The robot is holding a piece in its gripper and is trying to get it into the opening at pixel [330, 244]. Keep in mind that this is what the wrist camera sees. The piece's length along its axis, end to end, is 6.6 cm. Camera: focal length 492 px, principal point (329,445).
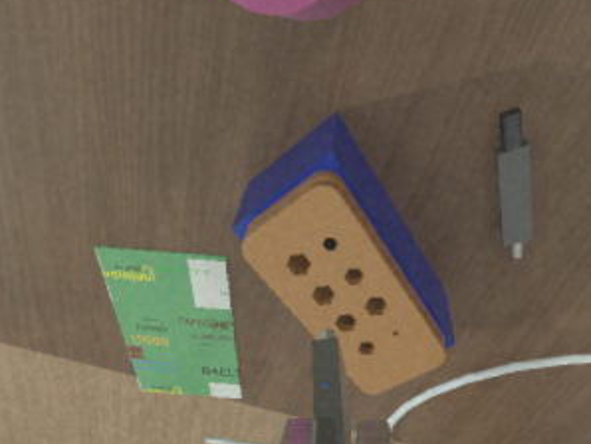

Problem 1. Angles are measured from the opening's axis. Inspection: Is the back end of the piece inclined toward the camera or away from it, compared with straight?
The back end is inclined 4° away from the camera.
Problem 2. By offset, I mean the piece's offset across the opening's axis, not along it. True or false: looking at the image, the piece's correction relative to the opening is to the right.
False
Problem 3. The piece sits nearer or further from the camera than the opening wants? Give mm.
Nearer, 5.4 mm.
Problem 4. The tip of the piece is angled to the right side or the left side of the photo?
It is angled to the left side.
